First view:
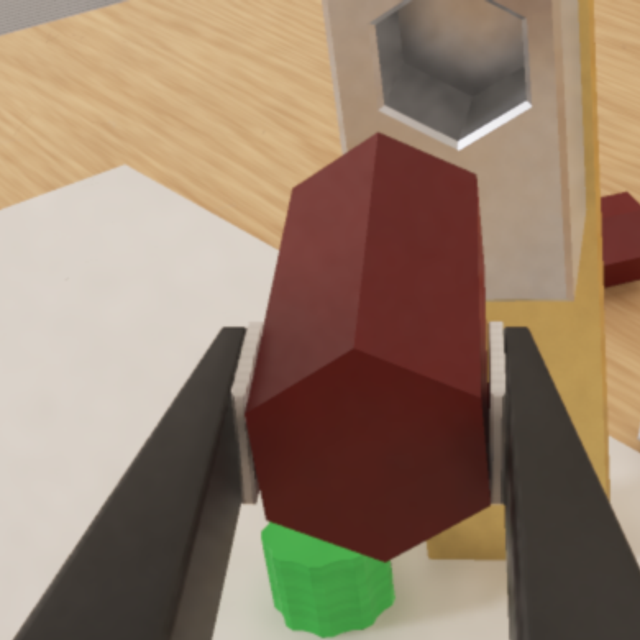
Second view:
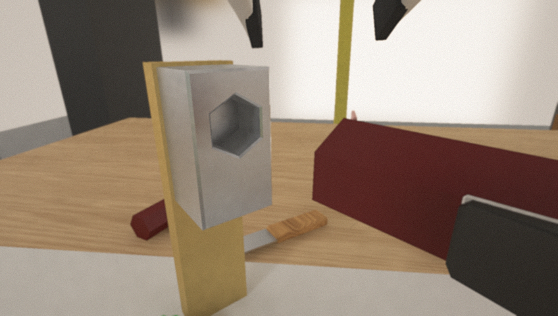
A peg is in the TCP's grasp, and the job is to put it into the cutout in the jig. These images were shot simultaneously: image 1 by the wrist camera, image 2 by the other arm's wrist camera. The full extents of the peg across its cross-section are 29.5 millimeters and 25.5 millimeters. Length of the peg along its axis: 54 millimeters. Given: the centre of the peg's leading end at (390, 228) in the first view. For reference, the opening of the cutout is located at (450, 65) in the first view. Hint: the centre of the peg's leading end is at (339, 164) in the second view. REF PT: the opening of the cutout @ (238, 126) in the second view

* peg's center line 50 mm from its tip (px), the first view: (372, 437)
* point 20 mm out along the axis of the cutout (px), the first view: (434, 109)
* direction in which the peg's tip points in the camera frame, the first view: [0.00, -0.56, 0.83]
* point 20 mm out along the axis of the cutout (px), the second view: (261, 135)
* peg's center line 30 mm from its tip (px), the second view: (444, 198)
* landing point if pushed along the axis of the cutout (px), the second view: (238, 126)
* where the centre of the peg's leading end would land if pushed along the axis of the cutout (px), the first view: (450, 65)

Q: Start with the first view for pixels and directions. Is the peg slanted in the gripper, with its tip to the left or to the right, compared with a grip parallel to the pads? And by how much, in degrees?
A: 0°

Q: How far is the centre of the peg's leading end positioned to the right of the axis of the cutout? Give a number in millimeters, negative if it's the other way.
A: 0.0

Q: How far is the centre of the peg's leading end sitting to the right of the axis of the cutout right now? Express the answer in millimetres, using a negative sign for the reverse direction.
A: 0.0

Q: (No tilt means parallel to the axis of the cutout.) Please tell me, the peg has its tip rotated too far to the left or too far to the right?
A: Too far to the left.

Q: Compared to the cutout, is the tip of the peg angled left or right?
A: Left.
